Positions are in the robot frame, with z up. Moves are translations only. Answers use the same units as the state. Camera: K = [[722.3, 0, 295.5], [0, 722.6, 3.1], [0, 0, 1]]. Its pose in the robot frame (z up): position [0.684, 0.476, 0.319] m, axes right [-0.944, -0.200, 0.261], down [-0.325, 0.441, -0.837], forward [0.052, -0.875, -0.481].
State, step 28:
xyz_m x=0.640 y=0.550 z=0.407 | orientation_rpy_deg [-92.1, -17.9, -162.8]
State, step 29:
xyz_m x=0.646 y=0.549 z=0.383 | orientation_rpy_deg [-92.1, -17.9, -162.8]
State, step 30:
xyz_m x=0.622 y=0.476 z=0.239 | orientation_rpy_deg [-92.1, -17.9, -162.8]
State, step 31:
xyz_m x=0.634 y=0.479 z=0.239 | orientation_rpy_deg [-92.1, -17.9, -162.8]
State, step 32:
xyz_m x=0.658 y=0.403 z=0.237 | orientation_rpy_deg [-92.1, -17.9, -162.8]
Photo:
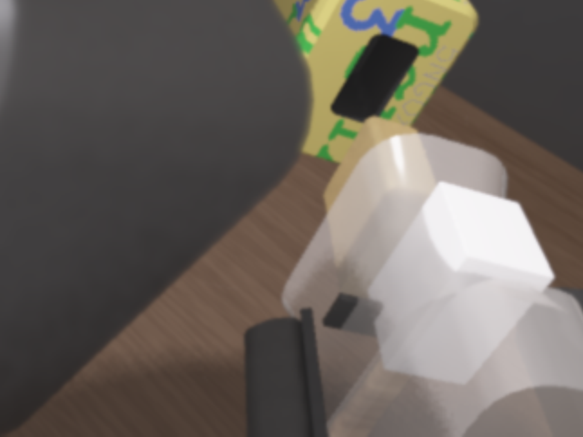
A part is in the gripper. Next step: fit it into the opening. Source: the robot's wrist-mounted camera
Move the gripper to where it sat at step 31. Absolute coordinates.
x=0.634 y=0.479 z=0.239
